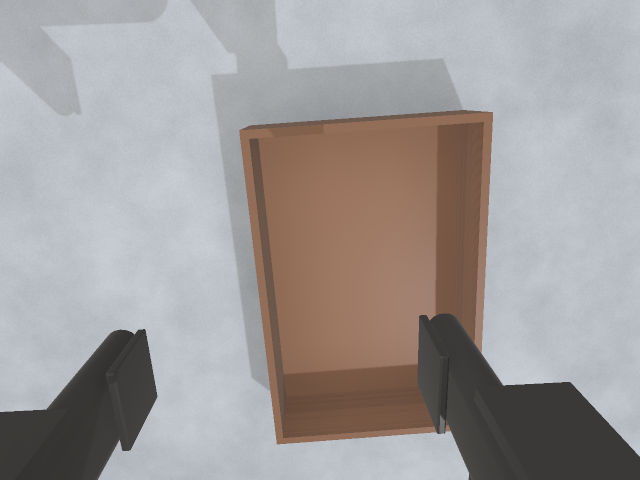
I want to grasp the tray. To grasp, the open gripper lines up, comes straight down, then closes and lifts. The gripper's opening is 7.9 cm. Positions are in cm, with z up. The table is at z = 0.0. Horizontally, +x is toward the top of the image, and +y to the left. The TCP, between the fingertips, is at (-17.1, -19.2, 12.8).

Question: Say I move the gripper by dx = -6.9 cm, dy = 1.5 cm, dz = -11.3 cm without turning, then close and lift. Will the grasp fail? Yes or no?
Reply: No

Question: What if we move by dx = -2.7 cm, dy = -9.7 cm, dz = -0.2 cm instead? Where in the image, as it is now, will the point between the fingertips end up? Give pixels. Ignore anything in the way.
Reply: (584, 421)

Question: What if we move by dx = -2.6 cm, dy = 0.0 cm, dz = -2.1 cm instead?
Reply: (290, 387)

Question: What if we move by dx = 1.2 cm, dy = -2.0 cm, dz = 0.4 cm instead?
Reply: (354, 325)

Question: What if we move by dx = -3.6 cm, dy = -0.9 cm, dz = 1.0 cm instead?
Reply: (318, 476)
